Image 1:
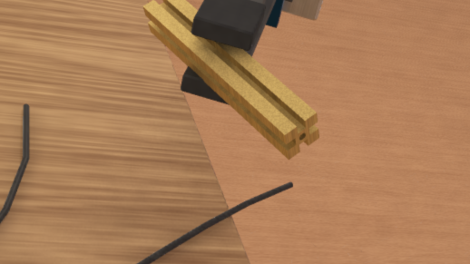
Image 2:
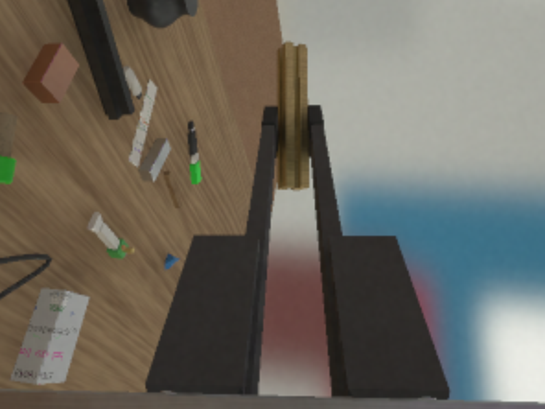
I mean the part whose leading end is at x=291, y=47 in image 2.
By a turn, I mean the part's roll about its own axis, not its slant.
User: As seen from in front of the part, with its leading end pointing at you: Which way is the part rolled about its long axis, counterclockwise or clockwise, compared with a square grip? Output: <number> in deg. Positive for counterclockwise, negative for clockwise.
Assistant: 24
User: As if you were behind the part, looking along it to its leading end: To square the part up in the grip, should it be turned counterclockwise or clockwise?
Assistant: counterclockwise
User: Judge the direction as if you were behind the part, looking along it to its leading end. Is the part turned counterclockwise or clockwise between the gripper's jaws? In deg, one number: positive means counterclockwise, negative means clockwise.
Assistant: -24
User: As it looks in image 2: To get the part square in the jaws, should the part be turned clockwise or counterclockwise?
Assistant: counterclockwise
